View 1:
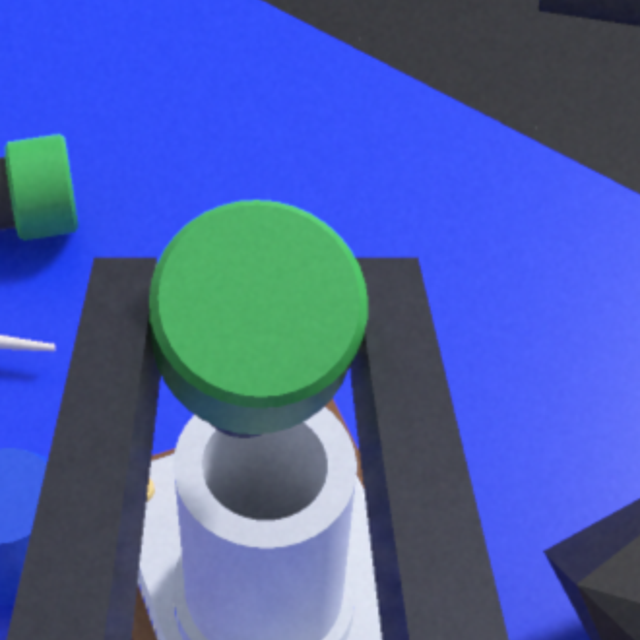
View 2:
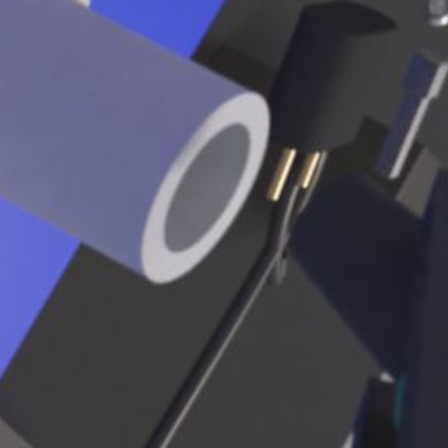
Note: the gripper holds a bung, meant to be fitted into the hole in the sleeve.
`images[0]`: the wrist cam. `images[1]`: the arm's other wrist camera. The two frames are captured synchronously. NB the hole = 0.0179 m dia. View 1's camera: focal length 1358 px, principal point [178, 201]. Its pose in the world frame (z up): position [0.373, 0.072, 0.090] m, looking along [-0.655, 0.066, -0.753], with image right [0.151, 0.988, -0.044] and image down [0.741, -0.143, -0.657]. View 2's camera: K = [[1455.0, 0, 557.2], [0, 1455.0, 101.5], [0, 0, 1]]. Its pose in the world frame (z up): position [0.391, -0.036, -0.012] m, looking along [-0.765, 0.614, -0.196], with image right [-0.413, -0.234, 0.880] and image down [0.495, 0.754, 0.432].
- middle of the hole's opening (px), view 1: [264, 463]
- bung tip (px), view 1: [243, 389]
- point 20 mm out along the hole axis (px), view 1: [265, 385]
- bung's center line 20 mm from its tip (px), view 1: [250, 348]
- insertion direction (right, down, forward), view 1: [0.04, 0.66, 0.75]
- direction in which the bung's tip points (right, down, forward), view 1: [0.00, 0.38, 0.92]
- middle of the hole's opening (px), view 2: [208, 188]
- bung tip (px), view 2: [330, 218]
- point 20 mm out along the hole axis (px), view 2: [346, 261]
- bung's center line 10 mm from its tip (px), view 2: [383, 268]
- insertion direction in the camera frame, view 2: [-0.88, -0.43, 0.20]
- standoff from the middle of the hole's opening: 15.6 mm
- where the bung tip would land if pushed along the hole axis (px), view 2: [223, 161]
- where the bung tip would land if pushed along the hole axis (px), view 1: [244, 450]
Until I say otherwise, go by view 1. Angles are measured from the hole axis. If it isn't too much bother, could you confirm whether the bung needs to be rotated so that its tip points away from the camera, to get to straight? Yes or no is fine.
No
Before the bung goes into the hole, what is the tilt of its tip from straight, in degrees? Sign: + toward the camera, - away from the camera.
-19°
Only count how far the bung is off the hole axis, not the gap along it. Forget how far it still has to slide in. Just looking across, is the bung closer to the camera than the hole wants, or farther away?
farther away
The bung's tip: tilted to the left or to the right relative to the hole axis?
left
